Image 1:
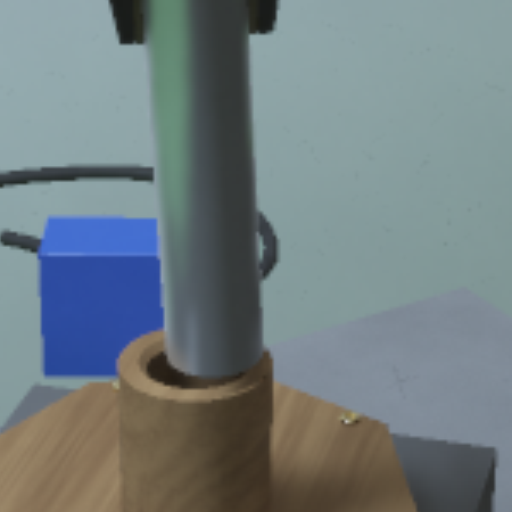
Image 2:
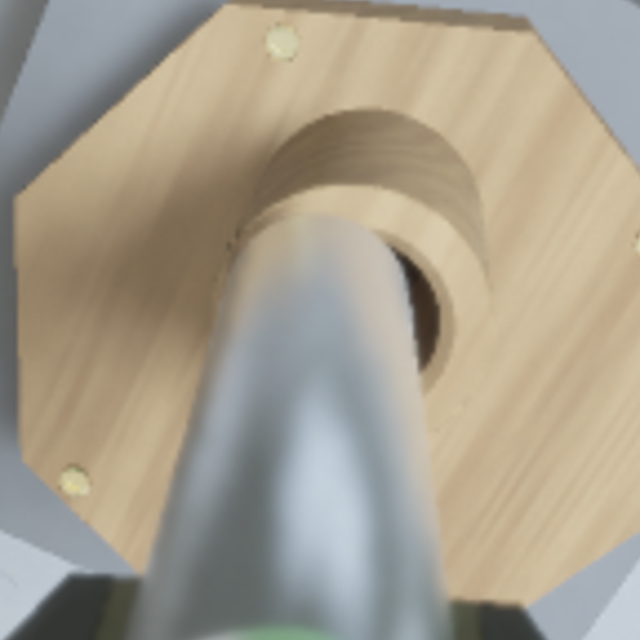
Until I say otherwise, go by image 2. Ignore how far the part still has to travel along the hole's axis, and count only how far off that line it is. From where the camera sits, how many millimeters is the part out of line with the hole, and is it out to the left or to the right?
5.1 mm, to the left
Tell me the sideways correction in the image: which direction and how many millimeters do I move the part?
Right, 5.1 mm
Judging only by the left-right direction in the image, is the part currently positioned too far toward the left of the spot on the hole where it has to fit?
Yes
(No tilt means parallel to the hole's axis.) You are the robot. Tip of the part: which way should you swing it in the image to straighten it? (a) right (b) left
a
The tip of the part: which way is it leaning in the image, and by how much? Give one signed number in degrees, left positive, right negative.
3°
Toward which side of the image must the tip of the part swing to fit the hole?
Right
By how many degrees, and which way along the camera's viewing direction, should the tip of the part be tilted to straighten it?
3° toward the camera
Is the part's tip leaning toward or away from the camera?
It's leaning away from the camera.
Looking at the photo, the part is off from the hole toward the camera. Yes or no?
Yes
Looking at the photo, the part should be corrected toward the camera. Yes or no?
No
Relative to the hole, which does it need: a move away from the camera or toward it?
away
